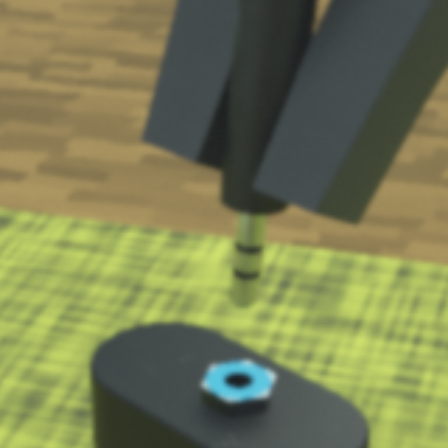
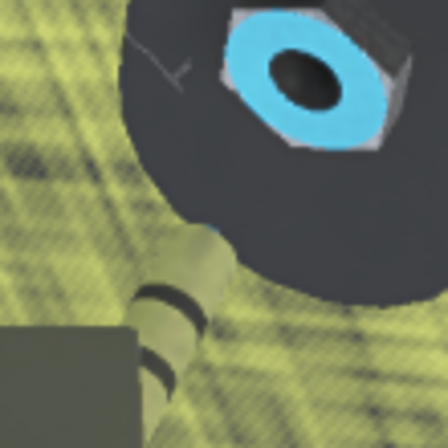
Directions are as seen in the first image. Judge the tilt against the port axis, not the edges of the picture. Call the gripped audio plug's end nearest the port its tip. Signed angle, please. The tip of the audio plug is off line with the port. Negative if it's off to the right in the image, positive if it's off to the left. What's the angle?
4°
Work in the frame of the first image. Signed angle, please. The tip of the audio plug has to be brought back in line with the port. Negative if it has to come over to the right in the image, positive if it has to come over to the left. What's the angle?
-4°
